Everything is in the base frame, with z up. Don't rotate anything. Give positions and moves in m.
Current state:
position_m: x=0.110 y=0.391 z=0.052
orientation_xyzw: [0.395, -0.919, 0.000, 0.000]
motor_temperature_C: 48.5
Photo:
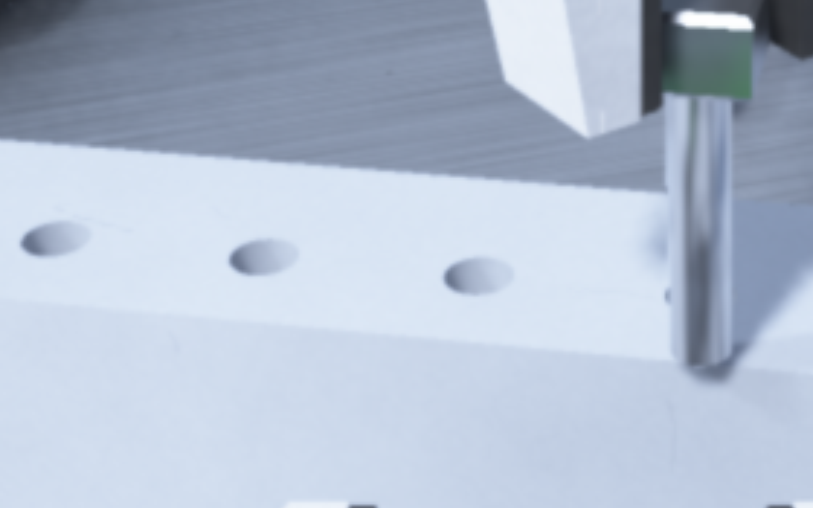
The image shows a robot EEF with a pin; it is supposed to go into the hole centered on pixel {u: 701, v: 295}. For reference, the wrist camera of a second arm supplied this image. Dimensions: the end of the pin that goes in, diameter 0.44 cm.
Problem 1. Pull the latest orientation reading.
[0.395, -0.919, 0.000, 0.000]

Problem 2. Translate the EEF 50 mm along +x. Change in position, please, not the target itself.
x=0.050 y=0.000 z=0.000
